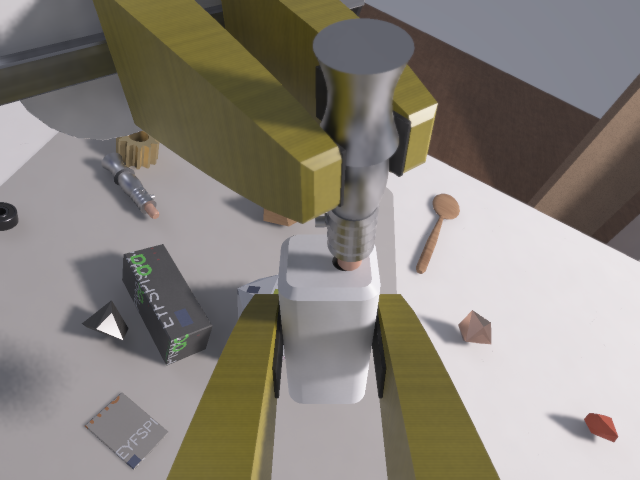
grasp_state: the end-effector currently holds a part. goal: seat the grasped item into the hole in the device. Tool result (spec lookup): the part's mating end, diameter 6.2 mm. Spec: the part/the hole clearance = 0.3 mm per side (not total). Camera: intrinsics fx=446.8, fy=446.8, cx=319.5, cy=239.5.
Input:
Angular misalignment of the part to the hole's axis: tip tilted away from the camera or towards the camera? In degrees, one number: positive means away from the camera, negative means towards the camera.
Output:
10

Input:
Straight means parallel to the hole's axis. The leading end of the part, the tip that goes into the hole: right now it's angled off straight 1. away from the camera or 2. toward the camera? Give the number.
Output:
1

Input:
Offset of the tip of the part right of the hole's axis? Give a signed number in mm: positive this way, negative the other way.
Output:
1

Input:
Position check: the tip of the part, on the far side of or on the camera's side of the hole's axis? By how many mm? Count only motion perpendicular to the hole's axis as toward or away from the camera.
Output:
1 mm to the camera's side

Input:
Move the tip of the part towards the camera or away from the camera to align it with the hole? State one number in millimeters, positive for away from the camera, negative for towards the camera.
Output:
1

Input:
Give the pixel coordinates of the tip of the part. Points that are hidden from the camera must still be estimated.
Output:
(349, 263)

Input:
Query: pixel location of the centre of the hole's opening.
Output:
(345, 261)

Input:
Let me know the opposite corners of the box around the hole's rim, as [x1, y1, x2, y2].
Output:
[332, 252, 358, 271]

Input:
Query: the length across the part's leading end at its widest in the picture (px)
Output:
18

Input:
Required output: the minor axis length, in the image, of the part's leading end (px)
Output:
15

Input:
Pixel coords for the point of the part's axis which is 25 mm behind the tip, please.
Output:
(353, 198)

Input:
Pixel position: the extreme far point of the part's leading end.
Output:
(349, 256)

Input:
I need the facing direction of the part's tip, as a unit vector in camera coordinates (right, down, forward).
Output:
[0.02, 0.59, 0.81]

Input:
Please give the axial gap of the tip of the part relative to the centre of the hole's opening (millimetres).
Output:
1

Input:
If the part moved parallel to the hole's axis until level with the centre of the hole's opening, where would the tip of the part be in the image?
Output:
(349, 264)

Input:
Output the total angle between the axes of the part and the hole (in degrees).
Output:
10
